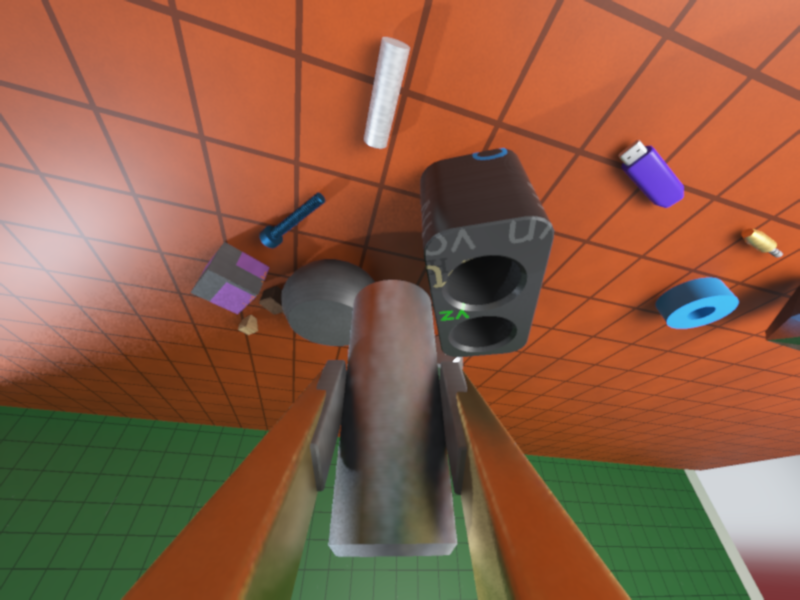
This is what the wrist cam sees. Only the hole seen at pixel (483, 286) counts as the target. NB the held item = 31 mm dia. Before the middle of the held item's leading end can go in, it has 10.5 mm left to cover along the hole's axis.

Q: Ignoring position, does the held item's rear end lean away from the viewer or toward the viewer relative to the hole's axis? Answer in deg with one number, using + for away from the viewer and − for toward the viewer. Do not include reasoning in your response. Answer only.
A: -1
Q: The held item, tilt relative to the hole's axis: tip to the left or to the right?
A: left
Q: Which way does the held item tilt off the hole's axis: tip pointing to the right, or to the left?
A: left
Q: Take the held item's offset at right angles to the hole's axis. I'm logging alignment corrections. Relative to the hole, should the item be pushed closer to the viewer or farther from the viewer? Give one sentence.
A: It should be pushed farther from the viewer.
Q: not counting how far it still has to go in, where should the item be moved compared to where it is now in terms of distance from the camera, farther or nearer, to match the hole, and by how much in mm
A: farther, 7.1 mm
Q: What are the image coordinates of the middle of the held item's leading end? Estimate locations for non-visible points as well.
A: (392, 303)
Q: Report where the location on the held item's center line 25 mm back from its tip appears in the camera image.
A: (392, 357)
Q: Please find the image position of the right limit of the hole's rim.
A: (521, 282)
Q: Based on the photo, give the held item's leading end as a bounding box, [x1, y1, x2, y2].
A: [359, 280, 425, 322]
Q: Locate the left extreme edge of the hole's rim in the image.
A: (446, 289)
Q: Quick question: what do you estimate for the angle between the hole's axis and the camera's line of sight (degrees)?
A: 49
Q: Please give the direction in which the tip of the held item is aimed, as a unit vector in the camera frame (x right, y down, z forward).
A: [-0.01, -0.78, 0.63]
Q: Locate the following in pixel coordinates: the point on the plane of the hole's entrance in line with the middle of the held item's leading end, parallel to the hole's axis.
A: (392, 284)
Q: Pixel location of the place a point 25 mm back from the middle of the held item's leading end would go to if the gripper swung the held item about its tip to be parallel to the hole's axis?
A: (390, 358)
